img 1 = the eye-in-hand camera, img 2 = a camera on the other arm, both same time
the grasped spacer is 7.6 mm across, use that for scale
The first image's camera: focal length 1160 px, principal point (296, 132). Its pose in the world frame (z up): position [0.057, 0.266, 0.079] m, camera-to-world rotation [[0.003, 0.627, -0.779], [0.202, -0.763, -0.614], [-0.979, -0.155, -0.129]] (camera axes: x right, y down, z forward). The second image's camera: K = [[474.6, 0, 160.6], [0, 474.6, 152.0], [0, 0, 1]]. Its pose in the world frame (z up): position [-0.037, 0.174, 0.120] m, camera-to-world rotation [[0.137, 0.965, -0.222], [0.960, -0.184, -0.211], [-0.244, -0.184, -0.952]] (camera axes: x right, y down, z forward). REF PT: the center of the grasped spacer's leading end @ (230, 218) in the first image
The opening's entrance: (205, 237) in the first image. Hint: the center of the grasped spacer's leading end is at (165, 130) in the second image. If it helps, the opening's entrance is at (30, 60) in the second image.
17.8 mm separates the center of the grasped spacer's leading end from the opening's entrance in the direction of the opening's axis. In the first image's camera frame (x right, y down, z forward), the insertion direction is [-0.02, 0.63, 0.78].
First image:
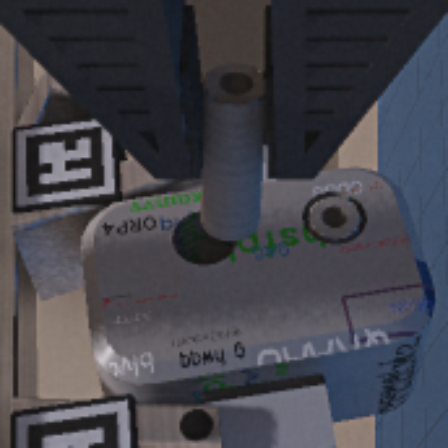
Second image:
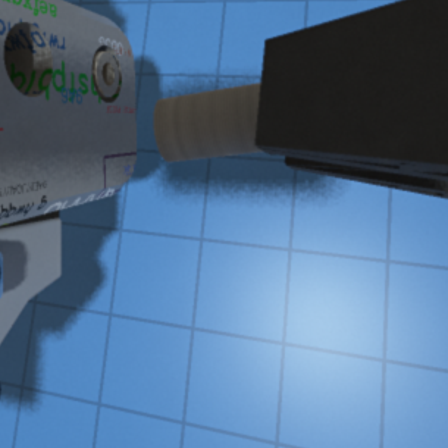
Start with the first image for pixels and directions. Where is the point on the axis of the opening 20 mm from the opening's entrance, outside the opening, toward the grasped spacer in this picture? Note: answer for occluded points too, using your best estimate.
(199, 154)
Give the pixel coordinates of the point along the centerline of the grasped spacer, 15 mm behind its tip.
(233, 137)
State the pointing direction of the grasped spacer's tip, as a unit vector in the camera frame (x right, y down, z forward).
[-0.07, 0.71, 0.70]
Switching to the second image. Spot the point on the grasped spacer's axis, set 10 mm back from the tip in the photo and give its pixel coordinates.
(248, 119)
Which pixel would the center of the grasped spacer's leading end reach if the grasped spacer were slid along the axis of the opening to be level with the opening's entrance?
(45, 133)
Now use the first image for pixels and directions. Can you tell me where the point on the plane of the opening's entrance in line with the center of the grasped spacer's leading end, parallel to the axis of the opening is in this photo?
(232, 290)
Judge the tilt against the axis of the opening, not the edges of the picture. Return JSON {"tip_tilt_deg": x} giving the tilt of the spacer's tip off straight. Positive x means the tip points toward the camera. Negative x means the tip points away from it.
{"tip_tilt_deg": 7}
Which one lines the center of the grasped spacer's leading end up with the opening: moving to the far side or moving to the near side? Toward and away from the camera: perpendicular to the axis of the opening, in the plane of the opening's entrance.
far side
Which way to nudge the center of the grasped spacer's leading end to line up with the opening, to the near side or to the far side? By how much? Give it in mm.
9 mm to the far side
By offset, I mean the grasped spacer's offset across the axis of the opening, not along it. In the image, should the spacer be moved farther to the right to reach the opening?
No
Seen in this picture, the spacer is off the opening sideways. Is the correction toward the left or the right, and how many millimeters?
Toward the left, 4 mm
